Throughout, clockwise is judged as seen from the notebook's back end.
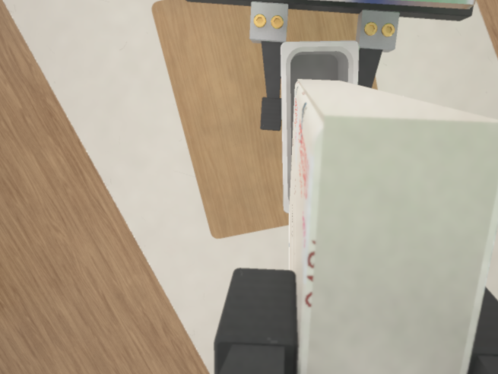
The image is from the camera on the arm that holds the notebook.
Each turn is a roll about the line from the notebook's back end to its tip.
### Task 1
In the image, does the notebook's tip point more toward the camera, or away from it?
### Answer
Away
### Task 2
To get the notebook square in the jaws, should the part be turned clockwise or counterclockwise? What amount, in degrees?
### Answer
0.0°
